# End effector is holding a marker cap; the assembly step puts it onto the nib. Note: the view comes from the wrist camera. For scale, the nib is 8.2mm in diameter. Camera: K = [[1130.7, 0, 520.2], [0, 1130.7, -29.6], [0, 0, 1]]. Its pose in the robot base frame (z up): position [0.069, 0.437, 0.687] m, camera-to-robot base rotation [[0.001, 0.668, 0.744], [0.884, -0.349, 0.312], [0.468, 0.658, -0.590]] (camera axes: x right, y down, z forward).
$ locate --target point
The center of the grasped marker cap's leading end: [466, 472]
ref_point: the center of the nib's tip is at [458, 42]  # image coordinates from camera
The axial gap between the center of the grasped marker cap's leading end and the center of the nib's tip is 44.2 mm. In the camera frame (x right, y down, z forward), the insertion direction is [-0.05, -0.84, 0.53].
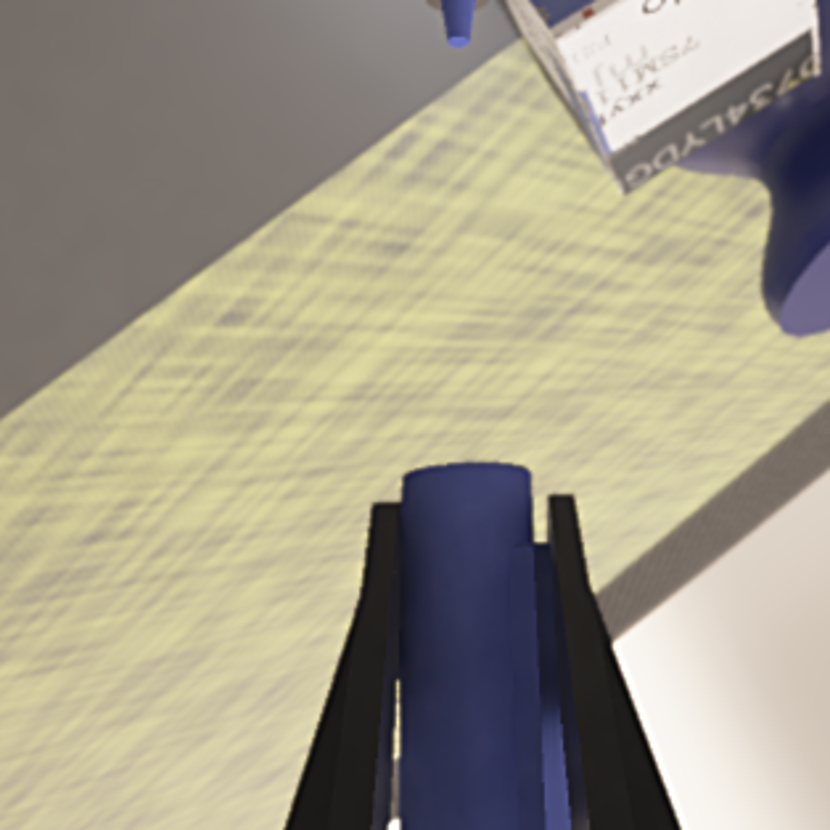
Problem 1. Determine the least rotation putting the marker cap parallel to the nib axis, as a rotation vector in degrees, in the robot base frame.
[0, 0, 0]
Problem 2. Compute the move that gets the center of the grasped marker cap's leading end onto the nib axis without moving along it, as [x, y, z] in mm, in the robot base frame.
[0.0, 0.0, 0.0]
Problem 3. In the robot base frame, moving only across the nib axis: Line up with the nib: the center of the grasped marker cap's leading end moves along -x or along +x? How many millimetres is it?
0 mm
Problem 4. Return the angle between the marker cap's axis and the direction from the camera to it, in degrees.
82°
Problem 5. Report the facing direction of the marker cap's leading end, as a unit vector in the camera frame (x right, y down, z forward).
[-0.05, -0.84, 0.53]
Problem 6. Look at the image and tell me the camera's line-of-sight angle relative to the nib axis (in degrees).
61°
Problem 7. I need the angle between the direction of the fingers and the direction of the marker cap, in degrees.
44°
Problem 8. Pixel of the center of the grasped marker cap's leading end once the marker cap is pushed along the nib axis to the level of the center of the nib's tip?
[458, 42]
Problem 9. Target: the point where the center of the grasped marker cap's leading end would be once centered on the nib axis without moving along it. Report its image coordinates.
[466, 472]
